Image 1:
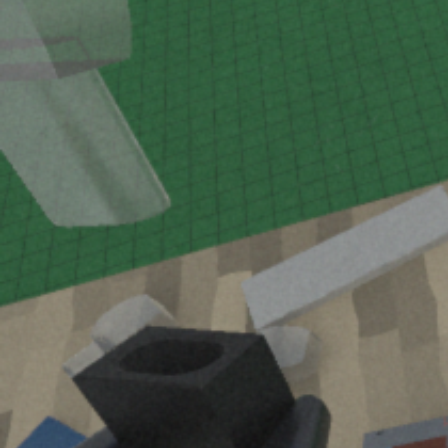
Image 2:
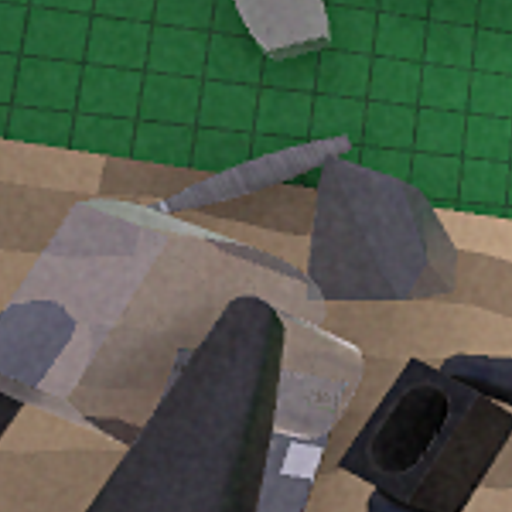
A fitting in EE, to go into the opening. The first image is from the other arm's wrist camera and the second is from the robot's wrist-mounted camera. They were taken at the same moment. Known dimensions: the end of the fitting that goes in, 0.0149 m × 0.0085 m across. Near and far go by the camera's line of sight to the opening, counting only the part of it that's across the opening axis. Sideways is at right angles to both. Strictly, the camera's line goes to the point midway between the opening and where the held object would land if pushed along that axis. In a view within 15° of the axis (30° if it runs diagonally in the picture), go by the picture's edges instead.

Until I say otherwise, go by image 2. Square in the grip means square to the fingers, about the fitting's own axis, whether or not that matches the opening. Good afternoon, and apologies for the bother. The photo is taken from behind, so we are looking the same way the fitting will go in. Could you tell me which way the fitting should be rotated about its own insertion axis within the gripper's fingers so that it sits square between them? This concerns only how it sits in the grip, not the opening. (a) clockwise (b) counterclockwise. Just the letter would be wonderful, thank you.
b
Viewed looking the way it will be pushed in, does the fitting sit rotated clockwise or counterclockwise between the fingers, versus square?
clockwise
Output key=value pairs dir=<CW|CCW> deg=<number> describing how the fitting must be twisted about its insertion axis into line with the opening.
dir=CW deg=6
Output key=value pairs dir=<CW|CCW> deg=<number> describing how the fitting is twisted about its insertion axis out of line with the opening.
dir=CCW deg=6
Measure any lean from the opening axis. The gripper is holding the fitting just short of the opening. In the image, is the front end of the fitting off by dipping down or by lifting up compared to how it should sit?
up
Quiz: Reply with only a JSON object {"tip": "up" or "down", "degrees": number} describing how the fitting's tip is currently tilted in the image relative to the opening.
{"tip": "up", "degrees": 3}
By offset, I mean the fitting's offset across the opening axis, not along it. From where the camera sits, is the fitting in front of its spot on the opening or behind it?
behind
